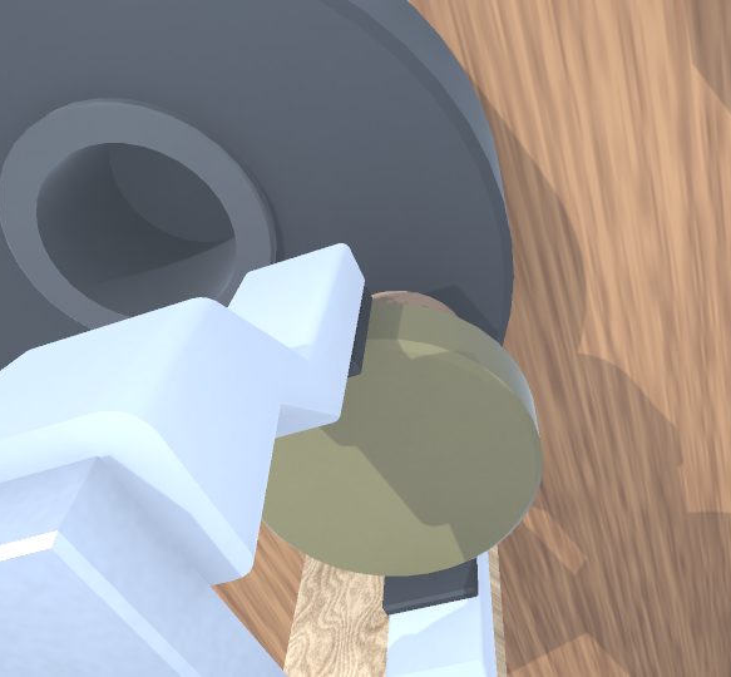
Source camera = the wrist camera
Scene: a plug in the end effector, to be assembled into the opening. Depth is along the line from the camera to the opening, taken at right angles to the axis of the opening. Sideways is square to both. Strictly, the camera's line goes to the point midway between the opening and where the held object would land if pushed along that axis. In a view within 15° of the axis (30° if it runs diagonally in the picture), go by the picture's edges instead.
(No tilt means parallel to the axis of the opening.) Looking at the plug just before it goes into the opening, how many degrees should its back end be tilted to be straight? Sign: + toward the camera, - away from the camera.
-2.4°

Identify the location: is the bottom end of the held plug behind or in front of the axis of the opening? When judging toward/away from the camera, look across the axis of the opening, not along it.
behind

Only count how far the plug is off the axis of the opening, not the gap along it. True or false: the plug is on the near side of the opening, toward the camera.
False

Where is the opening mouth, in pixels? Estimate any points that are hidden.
(138,238)

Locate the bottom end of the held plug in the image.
(400,354)

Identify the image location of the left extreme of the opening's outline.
(37,200)

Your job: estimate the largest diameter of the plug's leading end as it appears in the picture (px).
144 px

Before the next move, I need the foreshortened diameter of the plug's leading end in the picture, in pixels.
121 px

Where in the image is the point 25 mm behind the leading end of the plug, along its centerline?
(391,450)

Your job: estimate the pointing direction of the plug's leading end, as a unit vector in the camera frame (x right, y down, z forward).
[-0.01, -0.51, 0.86]

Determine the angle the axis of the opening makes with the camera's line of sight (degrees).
33.6°

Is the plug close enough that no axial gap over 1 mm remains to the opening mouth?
yes

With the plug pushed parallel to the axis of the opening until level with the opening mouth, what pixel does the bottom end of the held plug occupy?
(400,352)

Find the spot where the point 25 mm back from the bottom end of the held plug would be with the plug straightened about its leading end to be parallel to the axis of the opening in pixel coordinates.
(391,456)

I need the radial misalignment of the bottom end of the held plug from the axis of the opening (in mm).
44.8 mm
